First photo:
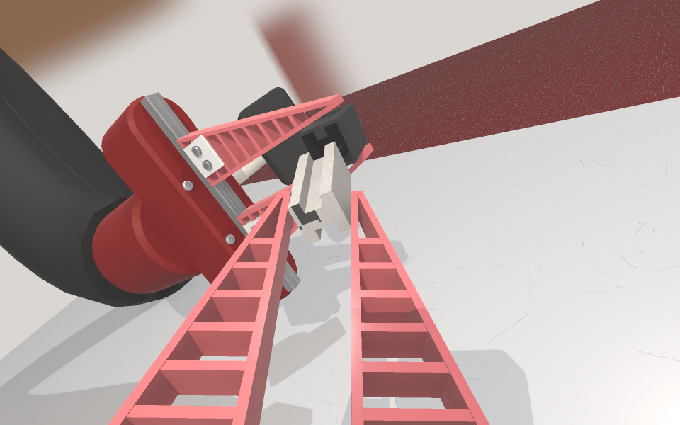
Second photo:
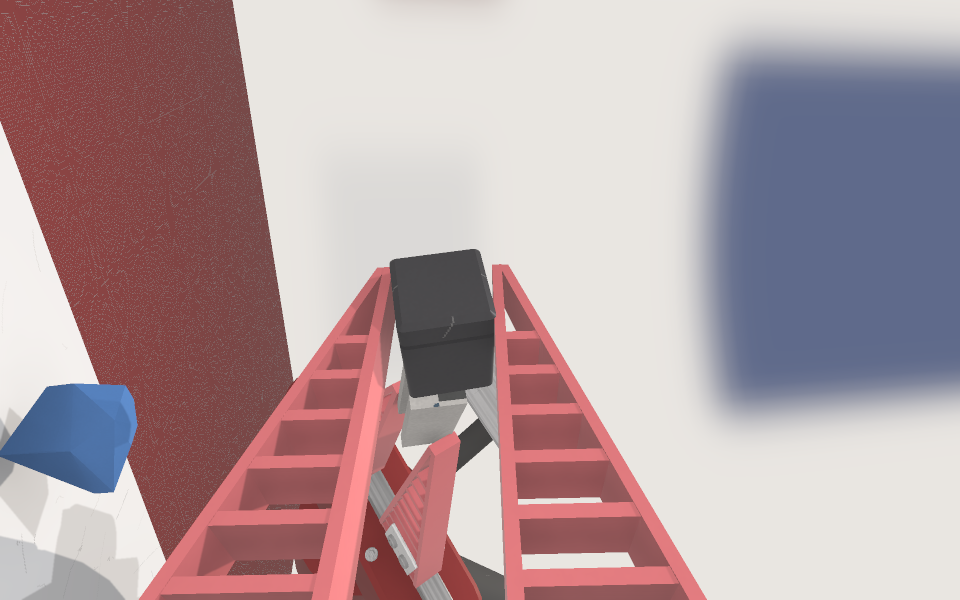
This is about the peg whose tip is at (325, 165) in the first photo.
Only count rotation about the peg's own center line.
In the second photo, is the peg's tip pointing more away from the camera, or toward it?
Toward

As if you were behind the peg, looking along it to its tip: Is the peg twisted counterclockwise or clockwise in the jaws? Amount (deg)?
23.5 degrees counterclockwise
